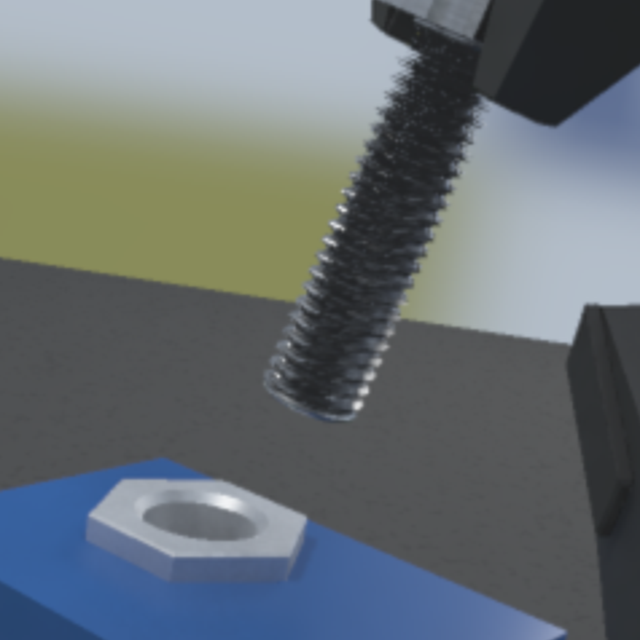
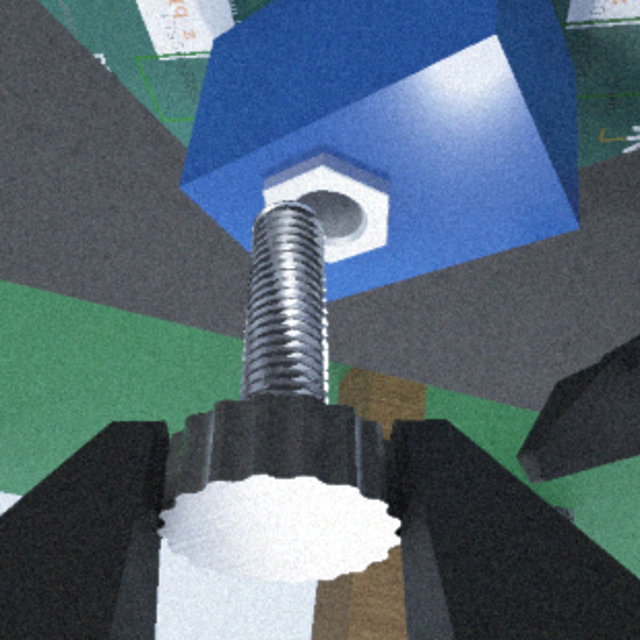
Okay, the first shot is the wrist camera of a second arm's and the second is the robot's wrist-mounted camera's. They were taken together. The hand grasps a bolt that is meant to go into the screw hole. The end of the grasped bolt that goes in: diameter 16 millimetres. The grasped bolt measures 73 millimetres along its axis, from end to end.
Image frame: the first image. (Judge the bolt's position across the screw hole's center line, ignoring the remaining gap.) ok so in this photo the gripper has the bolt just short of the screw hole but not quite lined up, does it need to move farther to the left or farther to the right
farther to the left
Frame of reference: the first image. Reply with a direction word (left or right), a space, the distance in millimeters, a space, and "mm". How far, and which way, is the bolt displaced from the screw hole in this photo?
right 13.3 mm
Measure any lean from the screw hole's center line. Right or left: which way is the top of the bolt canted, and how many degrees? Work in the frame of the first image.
Right, 13 degrees
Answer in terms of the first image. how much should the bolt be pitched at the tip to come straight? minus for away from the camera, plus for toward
+3°
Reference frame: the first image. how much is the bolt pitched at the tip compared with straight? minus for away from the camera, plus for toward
-3°
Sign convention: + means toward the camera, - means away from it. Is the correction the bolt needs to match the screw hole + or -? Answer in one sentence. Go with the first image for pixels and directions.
The correction is +.
